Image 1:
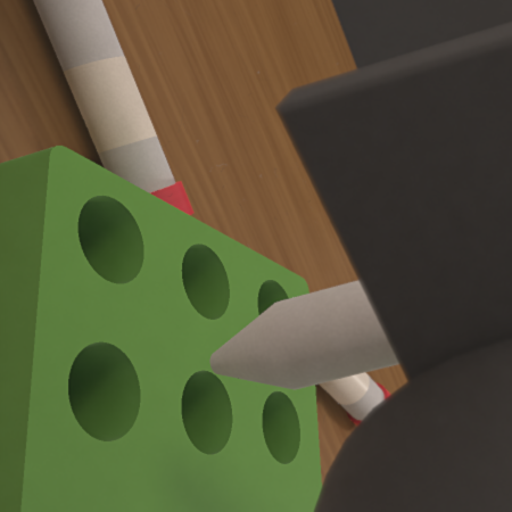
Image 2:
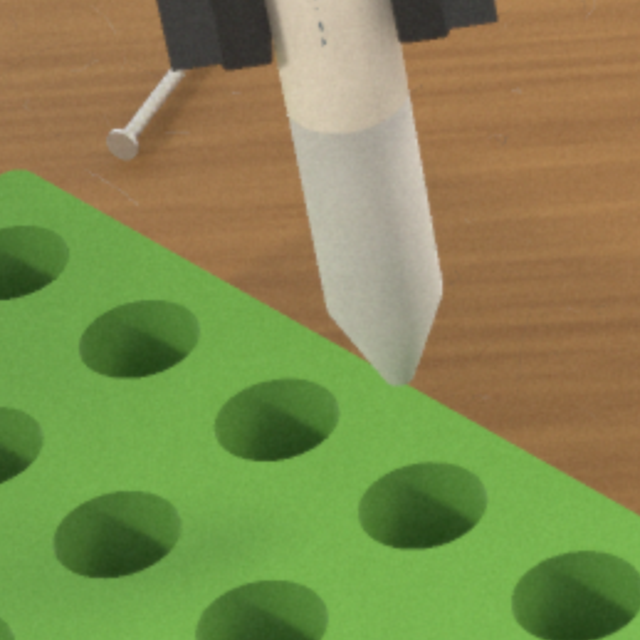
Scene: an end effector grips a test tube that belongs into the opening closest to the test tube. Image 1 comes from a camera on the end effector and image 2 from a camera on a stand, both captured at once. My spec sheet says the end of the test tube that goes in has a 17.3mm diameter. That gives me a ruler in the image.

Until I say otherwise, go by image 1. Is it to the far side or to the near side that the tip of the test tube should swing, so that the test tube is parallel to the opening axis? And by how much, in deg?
0 deg
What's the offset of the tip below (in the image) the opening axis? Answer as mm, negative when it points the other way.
0
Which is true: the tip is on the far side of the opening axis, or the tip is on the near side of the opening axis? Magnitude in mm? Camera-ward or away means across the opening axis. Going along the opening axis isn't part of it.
near side, 1 mm
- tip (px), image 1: (216, 363)
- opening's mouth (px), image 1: (106, 390)
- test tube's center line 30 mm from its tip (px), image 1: (357, 327)
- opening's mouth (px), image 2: (422, 505)
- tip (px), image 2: (399, 376)
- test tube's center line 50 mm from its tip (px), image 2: (348, 104)
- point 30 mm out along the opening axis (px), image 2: (394, 353)
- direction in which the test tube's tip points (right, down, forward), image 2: [0.12, 0.76, 0.64]
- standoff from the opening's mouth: 25 mm
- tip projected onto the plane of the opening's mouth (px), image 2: (423, 502)
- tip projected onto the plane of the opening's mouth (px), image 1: (104, 392)
